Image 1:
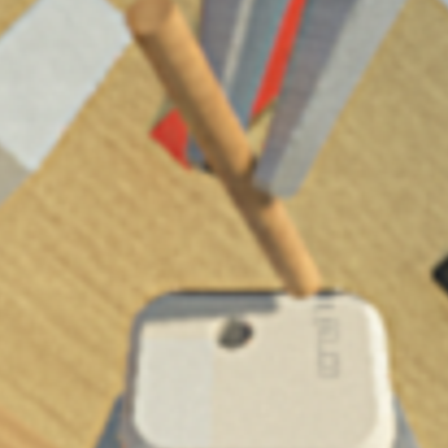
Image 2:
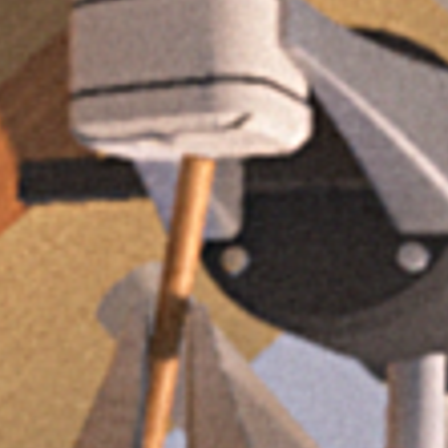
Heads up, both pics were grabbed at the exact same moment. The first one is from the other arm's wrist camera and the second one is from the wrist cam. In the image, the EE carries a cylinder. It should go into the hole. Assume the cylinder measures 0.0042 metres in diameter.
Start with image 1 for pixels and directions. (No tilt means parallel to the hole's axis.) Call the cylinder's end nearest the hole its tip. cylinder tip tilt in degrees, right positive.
17
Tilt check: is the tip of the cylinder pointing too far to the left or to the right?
right
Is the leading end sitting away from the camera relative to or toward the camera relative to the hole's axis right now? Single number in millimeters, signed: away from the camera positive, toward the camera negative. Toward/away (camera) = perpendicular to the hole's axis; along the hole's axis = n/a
4.7
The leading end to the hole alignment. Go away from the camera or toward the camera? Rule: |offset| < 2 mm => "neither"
Toward
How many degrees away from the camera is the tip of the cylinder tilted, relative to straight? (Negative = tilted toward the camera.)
14°
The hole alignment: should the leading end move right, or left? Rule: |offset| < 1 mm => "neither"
Left
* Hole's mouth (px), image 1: [232, 332]
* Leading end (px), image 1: [302, 283]
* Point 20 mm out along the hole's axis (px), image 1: [228, 201]
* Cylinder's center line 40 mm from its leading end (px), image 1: [175, 58]
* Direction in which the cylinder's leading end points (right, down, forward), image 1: [0.30, 0.51, 0.81]
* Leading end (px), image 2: [197, 157]
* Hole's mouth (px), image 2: [158, 142]
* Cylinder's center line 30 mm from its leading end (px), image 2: [158, 379]
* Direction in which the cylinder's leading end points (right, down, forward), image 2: [0.17, -0.97, -0.16]
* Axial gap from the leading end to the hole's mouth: 3.1 mm
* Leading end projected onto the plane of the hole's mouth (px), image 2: [197, 133]
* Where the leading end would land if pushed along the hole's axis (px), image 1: [301, 301]
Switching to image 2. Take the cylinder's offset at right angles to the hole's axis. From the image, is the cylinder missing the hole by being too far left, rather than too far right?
No
